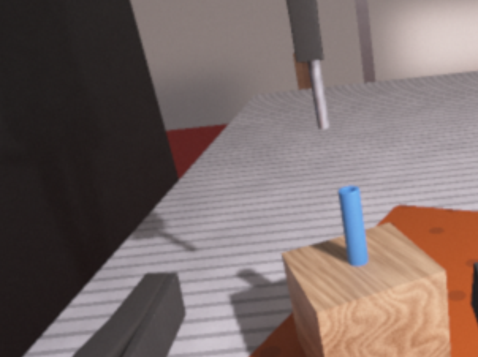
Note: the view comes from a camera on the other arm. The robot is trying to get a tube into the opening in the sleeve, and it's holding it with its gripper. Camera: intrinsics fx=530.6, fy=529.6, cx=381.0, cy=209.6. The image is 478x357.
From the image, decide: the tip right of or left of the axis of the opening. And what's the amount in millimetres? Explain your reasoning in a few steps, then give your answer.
Tip at (323, 126), opening at (348, 189)
Gap along the axis ≈ 39.9 mm
Pushed straight in, it lands at (333, 191)
Its miss has a component of 15.4 px left
Scale that way ≈ 1.68 px/mm
Offset = 15.4 / 1.68 = 9.2 mm
=> left, 9.2 mm
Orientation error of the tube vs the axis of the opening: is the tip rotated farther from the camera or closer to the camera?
farther
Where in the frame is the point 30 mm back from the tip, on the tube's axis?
(315, 75)
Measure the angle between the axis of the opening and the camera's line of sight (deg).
69°
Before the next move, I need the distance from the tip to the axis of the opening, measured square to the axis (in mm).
9.2 mm
